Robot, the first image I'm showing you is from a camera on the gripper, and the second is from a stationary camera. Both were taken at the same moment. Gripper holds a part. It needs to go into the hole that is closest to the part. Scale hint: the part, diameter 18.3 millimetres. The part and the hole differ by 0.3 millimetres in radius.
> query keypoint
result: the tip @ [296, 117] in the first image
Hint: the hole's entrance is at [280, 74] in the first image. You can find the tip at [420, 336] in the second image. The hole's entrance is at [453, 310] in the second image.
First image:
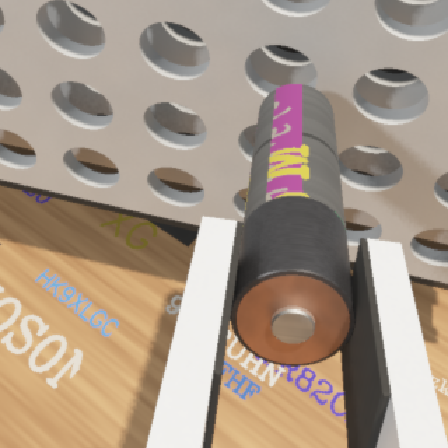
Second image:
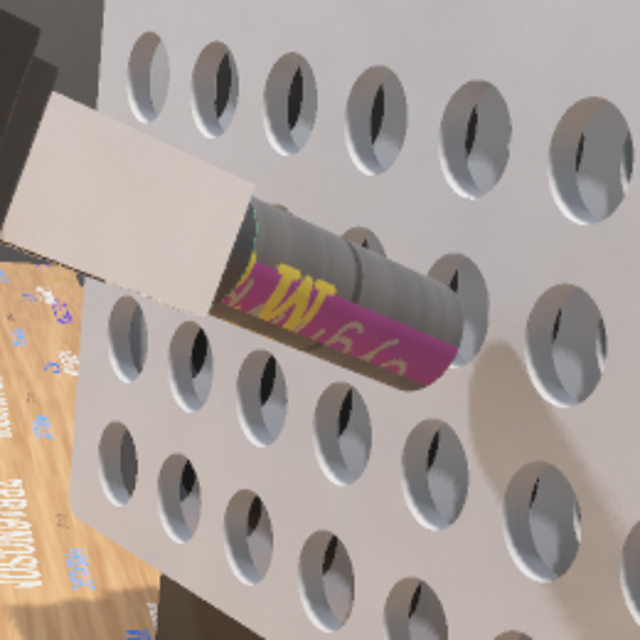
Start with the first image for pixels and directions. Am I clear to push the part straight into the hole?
Not yet. Tilt the part's tail end 5 deg to the left and 19 deg further from the camera, pivoting on its tip. Shift the part 6.5 mm to the left and 2.4 mm nearer to the camera. Then slide it straight in.

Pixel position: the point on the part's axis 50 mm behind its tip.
[293, 253]

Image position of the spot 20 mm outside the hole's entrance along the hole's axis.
[263, 130]

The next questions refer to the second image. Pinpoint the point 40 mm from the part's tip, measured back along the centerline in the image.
[244, 261]

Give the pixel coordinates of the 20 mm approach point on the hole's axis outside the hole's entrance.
[354, 311]

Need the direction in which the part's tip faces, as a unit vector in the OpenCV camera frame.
[0.73, 0.24, 0.65]

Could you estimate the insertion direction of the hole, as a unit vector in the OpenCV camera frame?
[0.87, -0.05, 0.50]

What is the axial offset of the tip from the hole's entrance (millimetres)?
10.9 mm

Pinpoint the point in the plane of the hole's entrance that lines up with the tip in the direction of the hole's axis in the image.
[474, 335]

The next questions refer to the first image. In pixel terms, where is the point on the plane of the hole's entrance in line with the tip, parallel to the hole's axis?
[303, 87]

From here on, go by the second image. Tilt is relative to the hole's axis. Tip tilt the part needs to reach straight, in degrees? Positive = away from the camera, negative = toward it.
-11°
